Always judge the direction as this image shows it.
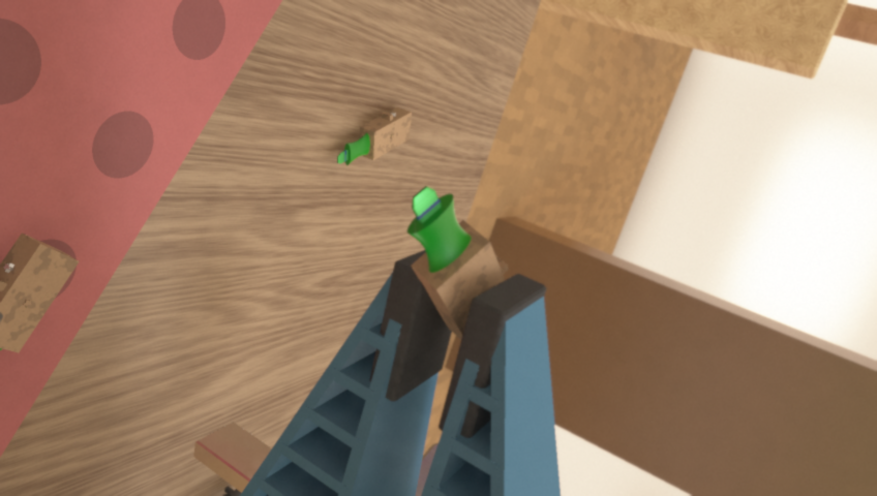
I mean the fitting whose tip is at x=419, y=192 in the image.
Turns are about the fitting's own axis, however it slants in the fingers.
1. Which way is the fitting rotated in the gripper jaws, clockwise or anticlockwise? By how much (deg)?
clockwise, 17°

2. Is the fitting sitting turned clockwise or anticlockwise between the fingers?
clockwise
